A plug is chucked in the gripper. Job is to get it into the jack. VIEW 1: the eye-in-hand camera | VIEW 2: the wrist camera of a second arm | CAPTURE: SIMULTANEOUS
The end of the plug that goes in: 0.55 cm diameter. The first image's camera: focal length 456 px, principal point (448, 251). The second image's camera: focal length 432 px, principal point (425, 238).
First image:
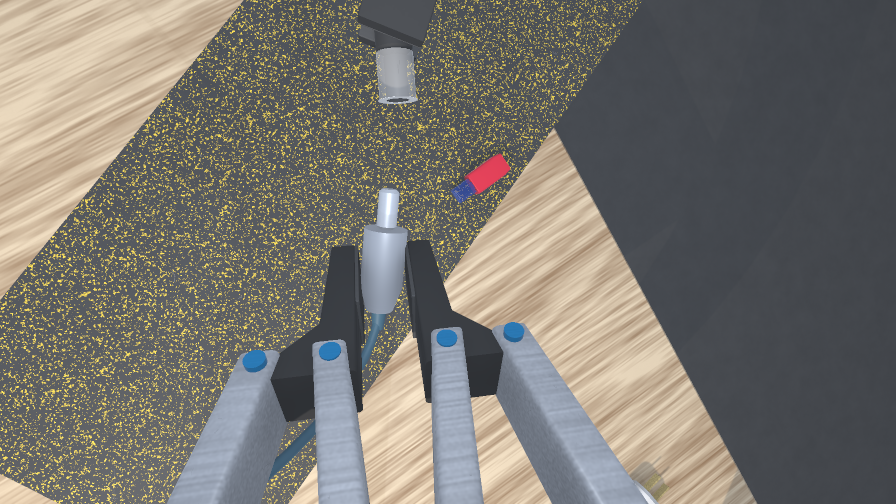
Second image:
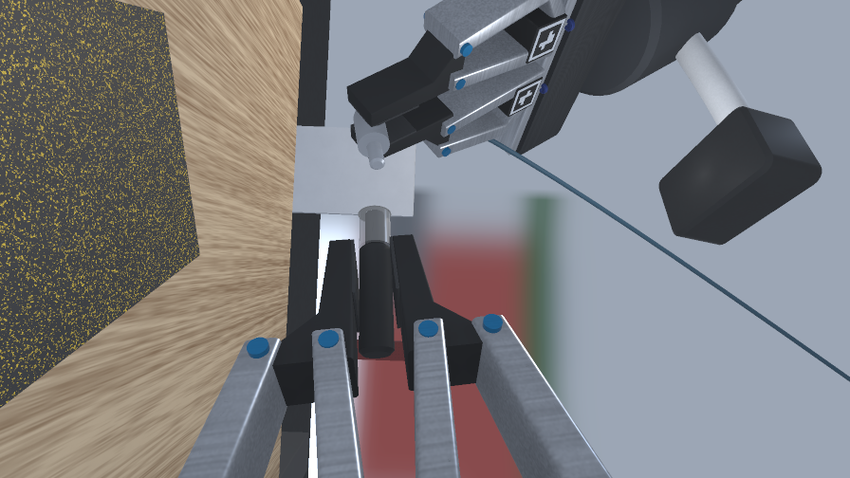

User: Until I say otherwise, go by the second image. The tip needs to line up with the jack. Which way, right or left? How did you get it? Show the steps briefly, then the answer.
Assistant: Tip at (377, 165), jack at (374, 214)
Gap along the axis ≈ 23.4 mm
Pushed straight in, it lands at (378, 221)
Its miss has a component of 4.0 px right
Scale that way ≈ 3.09 px/mm
Offset = 4.0 / 3.09 = 1.3 mm
=> left

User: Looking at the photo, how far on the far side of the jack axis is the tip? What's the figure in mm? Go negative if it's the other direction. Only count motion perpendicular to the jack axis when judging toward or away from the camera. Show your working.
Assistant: The second image: tip at (377, 165), jack at (374, 214)
The first image: tip at (389, 189), jack at (398, 100)
Let g be the gap along the axis, d the offset away from the second image's camera, and s the offset to the right in the second image
s ≈ 1.3 mm
In the second image it looks 17.5 mm out along the axis: 0.84 g - 0.54 d = 17.5
In the first image it looks -4.0 mm across the axis (right is positive): -1.0 d + 0.06 s = -4.0
Solving: g = 23.5 mm, d = 4.1 mm
=> 4.1

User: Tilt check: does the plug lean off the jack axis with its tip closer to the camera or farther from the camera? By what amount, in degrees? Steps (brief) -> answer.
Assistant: Tip at (377, 165)
20 mm back along its center line: (370, 130)
If it were straight, that would be at (376, 123)
The difference has a component of 6.0 px farther from the camera
At about 1.87 px/mm, that's 6.0 / 1.87 = 3.2 mm
Its rear end leans asin(3.2 / 20) = 9° that way, so its tip points closer to the camera
=> 9 degrees closer

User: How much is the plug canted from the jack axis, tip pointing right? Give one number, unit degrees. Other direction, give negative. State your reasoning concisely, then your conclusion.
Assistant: Tip at (377, 165)
20 mm back along its center line: (370, 130)
If it were straight, that would be at (376, 123)
The difference has a component of 6.0 px left
At about 2.64 px/mm, that's 6.0 / 2.64 = 2.3 mm
Its rear end leans asin(2.3 / 20) = 7° that way, so its tip points right
=> 7
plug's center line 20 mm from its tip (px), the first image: (383, 259)
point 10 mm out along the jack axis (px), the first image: (400, 138)
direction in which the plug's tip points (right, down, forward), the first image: [0.12, -0.97, -0.23]
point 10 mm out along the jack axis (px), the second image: (374, 189)
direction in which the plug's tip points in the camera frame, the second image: [0.20, 0.77, -0.60]
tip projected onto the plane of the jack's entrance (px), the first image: (382, 99)

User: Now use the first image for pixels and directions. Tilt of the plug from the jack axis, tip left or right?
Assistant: right

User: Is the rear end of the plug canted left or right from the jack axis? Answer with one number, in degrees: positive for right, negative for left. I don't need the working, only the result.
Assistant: -9
